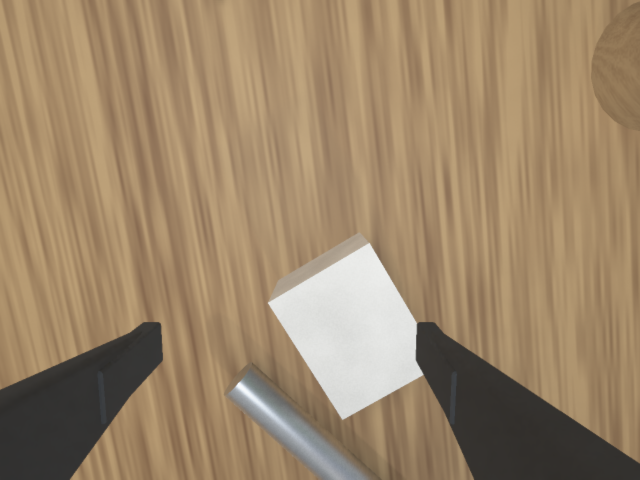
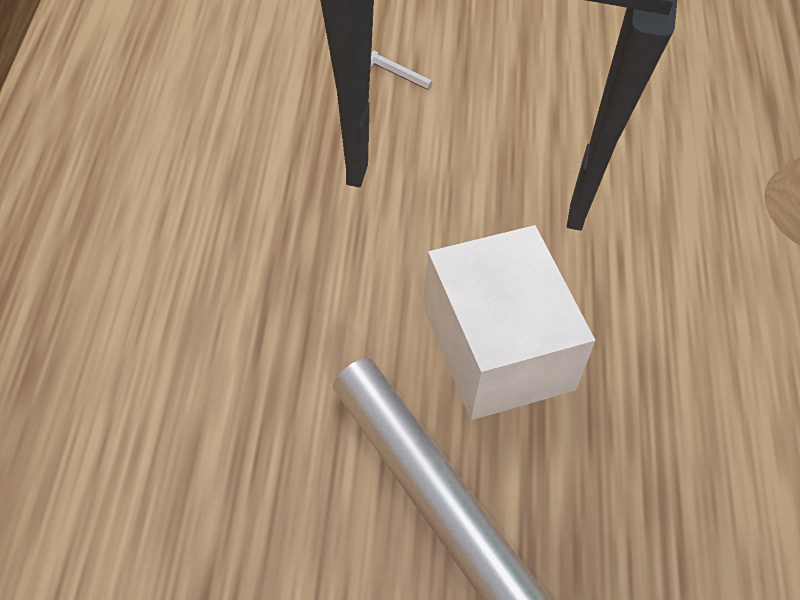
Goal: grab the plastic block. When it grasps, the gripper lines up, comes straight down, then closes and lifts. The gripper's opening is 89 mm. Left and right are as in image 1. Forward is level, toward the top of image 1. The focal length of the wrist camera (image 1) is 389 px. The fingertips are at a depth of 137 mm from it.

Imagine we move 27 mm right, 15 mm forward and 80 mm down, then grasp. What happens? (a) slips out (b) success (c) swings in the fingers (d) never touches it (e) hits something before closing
a

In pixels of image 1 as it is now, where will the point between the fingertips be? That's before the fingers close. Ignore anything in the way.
(350, 258)

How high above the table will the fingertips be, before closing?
9 mm
